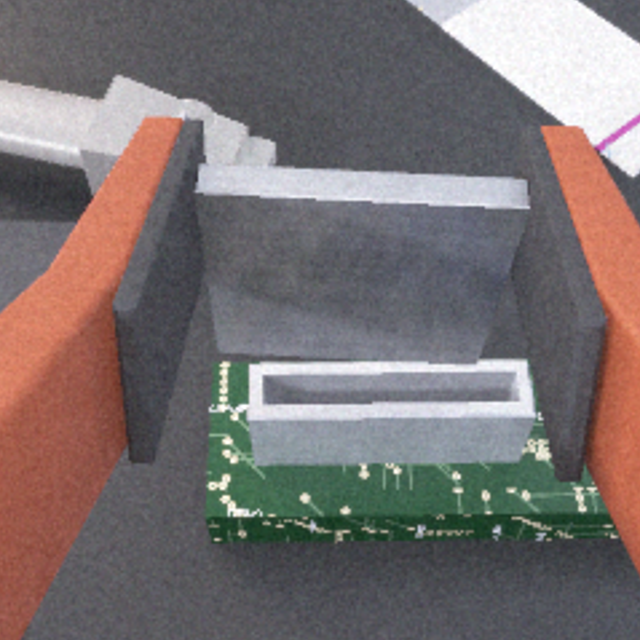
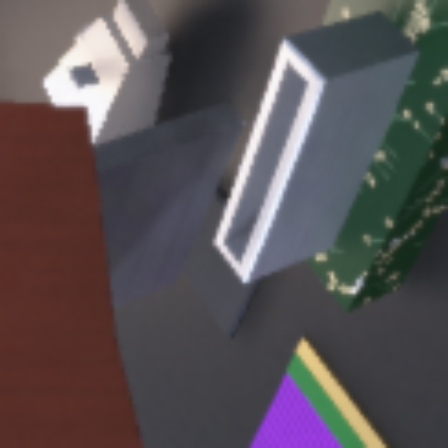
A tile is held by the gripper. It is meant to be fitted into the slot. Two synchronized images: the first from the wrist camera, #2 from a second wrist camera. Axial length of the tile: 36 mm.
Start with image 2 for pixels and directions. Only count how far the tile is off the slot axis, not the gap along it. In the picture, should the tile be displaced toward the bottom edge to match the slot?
No
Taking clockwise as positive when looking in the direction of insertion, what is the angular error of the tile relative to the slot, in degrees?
3°
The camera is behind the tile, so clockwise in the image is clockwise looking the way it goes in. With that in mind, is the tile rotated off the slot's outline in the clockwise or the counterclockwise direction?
It's rotated off in the clockwise direction.
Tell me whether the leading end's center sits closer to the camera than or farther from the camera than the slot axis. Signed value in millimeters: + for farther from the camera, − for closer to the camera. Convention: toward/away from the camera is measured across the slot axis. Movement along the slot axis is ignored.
6.1
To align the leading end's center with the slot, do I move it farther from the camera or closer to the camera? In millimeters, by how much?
Closer, 6.1 mm
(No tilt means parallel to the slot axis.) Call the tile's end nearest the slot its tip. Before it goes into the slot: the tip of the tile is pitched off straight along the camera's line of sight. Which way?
Away from the lens
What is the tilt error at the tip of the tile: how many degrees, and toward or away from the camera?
3° away from the camera
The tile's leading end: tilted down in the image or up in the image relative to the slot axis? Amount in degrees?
Up, 1°
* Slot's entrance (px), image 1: [390, 387]
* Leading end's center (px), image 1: [347, 347]
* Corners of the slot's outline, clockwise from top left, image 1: [262, 374], [516, 370], [520, 401], [262, 405]
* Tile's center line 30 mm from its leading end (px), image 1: [358, 220]
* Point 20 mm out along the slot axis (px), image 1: [398, 310]
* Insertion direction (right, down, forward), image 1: [0.02, 0.63, 0.78]
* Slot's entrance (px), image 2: [262, 170]
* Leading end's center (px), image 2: [200, 199]
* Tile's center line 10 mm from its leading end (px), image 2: [135, 223]
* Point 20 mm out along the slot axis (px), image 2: [124, 218]
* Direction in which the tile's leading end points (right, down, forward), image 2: [0.88, -0.29, 0.38]
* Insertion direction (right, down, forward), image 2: [0.90, -0.27, 0.34]
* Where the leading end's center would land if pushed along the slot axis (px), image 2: [239, 185]
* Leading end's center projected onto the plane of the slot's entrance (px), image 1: [346, 369]
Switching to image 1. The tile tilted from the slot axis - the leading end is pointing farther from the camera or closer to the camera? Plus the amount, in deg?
Farther, 3°
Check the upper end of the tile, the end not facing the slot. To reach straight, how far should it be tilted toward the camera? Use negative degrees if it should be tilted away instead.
-3°
